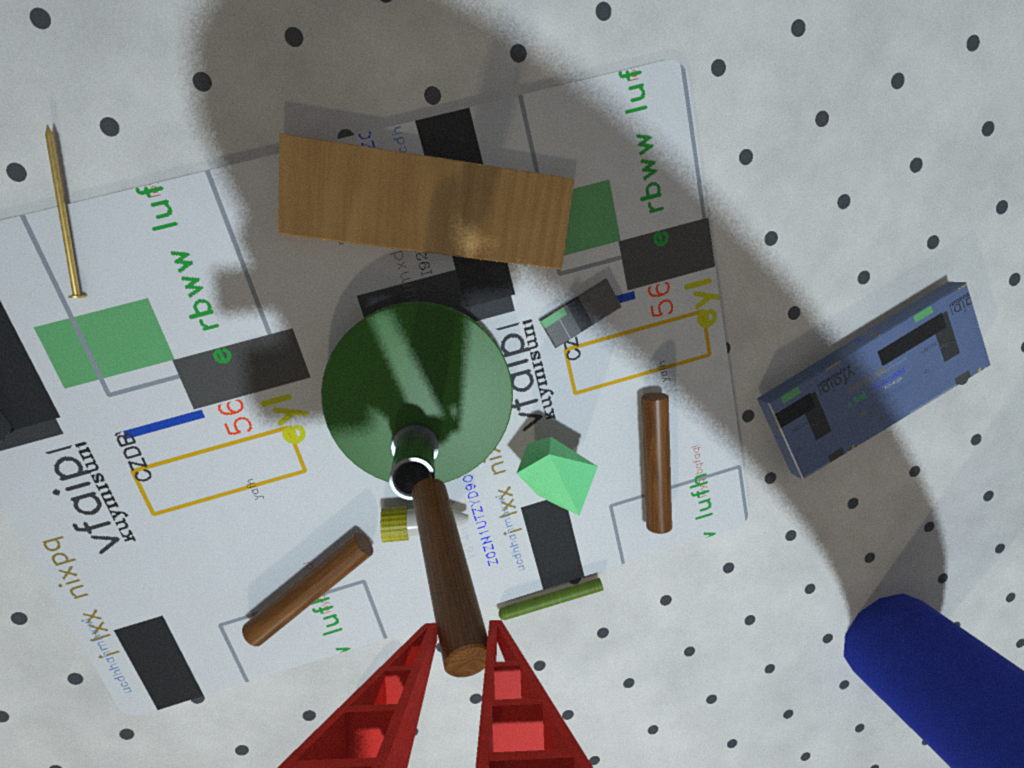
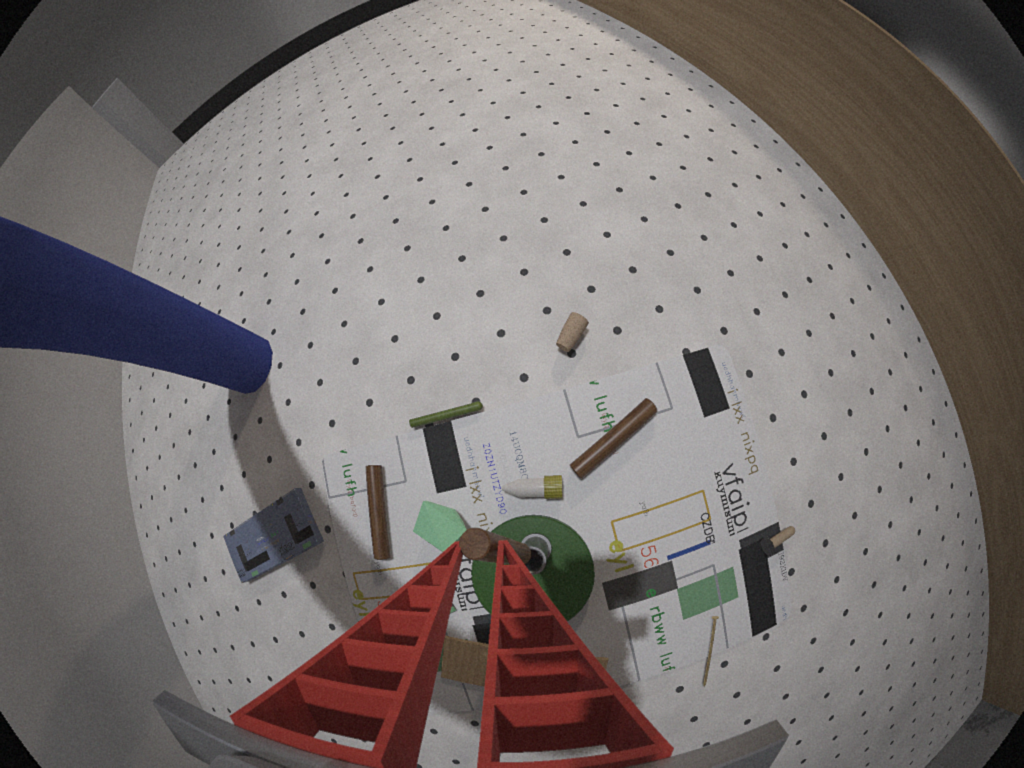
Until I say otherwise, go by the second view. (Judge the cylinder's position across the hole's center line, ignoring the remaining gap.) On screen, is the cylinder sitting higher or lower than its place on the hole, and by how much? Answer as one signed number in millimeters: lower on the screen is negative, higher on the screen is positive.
+4.9 mm
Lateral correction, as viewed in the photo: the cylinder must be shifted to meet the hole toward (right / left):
Right
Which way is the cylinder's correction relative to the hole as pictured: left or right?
Right
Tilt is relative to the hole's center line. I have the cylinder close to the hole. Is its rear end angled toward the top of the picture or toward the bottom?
Top
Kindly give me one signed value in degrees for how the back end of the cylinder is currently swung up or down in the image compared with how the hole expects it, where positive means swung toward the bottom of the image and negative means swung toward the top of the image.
-15°
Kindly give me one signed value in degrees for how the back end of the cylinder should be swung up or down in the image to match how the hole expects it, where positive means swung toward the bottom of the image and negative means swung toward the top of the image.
+15°
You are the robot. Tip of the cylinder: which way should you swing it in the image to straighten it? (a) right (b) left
b
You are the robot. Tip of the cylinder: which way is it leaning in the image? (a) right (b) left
a
